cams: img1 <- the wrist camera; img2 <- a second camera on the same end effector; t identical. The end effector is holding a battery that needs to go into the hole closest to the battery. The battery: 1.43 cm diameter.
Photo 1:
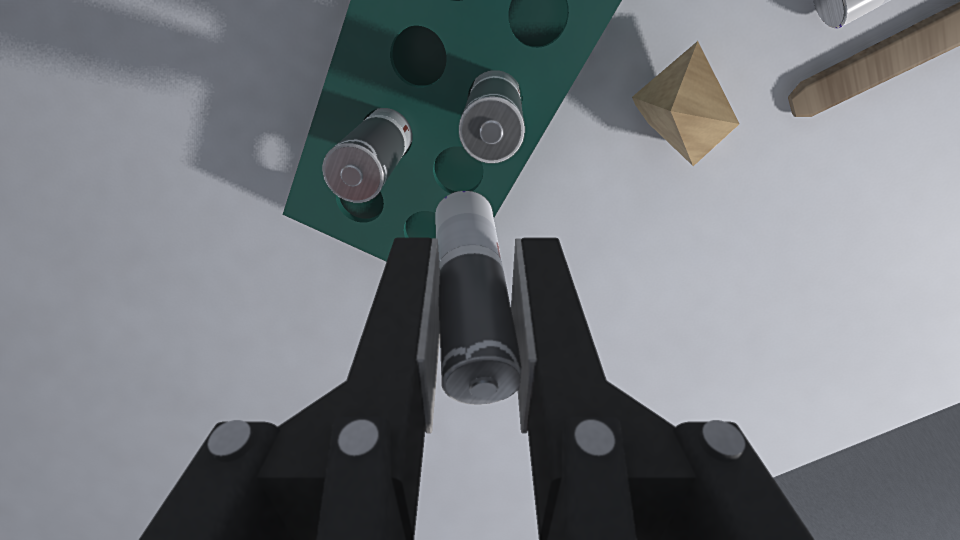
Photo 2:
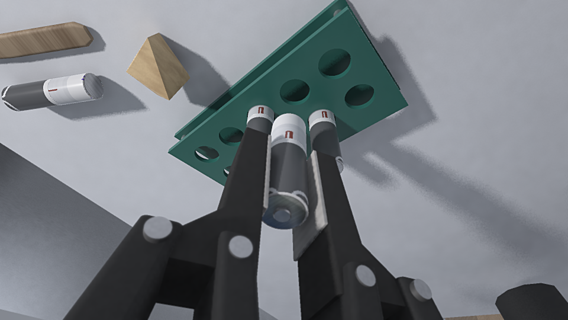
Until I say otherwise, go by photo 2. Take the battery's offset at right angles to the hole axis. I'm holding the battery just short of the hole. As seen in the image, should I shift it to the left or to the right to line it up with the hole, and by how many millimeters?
To the right, 3.3 mm

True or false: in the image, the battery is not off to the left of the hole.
False

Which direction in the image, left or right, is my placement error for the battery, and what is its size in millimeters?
Left, 3.3 mm

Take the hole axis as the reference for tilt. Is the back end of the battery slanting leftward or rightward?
It slants leftward.

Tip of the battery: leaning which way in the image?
Right

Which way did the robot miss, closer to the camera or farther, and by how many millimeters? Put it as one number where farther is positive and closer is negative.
-2.6 mm

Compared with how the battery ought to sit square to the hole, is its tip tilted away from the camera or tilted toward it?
Away from the camera

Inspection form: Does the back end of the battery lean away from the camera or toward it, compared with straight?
The back end leans 14° toward the camera.

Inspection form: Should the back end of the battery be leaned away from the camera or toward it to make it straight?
The back end should be leaned 14° away from the camera.
